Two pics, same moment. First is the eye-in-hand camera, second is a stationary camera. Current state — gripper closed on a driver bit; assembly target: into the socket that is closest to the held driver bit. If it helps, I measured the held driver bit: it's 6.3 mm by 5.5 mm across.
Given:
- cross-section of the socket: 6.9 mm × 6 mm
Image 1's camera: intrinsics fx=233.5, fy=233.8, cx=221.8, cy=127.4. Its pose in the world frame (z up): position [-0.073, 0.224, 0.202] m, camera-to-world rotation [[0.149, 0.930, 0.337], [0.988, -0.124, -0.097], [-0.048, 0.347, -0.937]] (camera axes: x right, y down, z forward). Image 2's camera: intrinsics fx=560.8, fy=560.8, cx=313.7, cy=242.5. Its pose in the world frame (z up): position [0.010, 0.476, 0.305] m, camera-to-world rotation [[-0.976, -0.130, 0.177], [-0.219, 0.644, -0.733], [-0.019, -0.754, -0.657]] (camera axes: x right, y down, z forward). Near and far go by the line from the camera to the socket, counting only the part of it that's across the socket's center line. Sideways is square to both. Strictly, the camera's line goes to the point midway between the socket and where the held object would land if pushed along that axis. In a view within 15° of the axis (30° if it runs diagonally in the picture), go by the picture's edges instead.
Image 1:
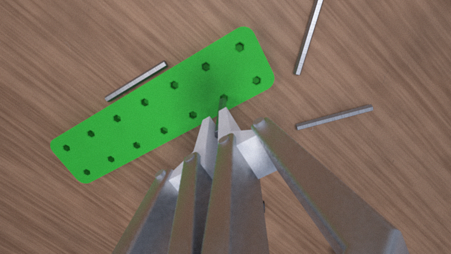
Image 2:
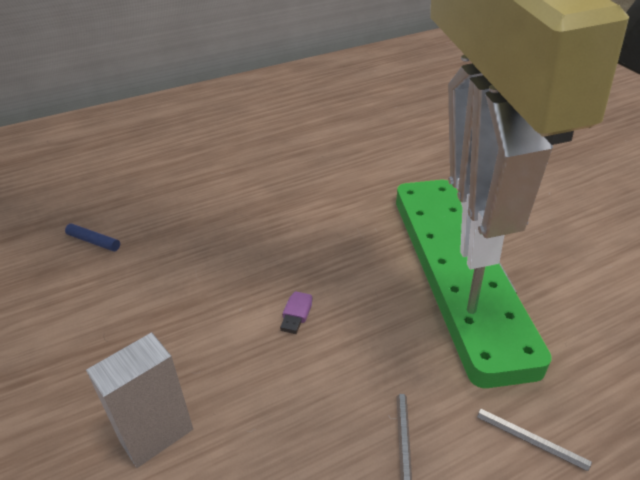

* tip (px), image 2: (471, 311)
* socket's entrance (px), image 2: (469, 319)

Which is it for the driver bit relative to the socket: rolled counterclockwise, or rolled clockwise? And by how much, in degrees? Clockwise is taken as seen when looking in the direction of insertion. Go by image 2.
Hard to tell from this view: somewhere between 7 degrees clockwise and 23 degrees counterclockwise. I'd look again from closer, or from another side.
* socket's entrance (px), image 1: (223, 98)
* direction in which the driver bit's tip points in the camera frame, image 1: [0.03, -0.38, 0.93]
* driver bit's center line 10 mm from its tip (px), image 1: (222, 104)
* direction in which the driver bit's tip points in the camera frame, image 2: [0.06, 0.75, 0.66]
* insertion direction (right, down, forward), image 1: [0.05, -0.35, 0.94]
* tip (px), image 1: (223, 101)
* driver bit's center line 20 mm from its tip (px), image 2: (475, 290)
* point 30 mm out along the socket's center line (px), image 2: (476, 288)
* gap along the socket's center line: 9 mm
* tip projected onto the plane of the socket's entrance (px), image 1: (223, 98)

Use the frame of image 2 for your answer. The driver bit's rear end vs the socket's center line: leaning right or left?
left

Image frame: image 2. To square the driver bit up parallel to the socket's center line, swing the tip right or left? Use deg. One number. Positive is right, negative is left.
-2
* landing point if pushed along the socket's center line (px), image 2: (469, 319)
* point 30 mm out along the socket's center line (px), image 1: (221, 108)

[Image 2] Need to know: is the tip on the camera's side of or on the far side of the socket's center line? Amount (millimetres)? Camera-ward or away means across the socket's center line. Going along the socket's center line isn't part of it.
0 mm

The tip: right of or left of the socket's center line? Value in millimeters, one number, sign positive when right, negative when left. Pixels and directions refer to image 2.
0

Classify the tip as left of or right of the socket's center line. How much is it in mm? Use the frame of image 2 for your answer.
0 mm

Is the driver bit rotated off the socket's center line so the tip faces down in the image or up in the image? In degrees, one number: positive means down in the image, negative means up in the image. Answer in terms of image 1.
-2

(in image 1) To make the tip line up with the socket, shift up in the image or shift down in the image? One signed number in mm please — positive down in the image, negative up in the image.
0
